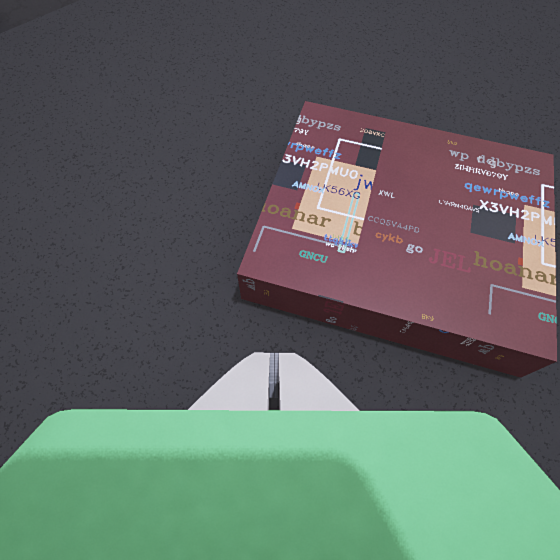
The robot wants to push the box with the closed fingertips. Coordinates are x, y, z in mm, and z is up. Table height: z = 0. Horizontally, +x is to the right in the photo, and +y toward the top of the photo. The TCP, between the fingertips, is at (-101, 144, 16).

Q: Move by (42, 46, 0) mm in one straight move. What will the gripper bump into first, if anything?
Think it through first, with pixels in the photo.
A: Path of the gripper's tip: (274, 359) to (373, 254)
Height above the table: 16 mm to 16 mm
After 25 mm, a finger hits the box at (337, 307).
Answer: The box

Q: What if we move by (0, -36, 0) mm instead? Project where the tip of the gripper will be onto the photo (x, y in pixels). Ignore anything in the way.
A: (273, 465)

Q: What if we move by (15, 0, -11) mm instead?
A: (310, 367)
